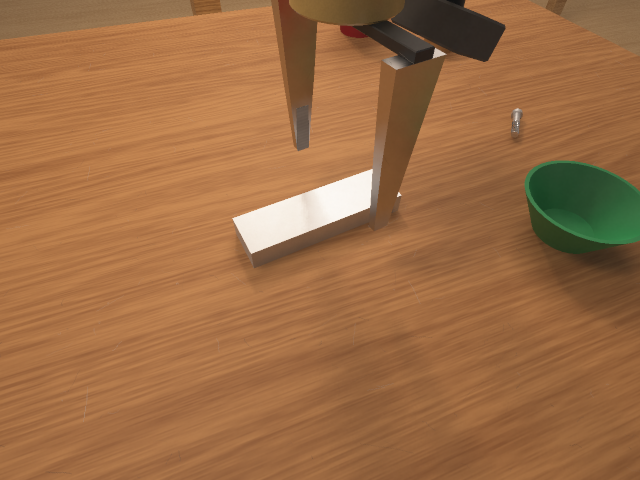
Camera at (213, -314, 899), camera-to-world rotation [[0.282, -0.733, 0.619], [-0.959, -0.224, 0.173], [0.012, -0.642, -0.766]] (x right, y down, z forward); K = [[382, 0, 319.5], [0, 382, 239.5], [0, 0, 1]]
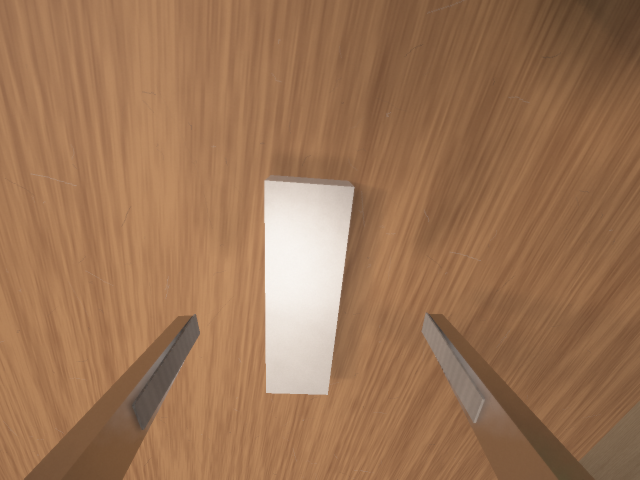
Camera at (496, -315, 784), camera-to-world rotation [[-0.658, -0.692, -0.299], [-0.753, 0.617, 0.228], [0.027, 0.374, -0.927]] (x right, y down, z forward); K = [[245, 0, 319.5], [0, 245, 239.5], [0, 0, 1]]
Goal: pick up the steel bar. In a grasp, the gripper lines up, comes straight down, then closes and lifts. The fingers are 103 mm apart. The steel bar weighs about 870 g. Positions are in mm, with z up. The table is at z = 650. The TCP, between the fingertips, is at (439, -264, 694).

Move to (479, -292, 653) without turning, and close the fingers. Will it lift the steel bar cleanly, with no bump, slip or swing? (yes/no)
no

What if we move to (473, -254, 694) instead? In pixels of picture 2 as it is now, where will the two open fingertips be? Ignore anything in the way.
(117, 287) and (361, 286)

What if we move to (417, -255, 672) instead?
(236, 327) and (414, 325)

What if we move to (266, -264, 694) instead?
(408, 477) and (559, 473)
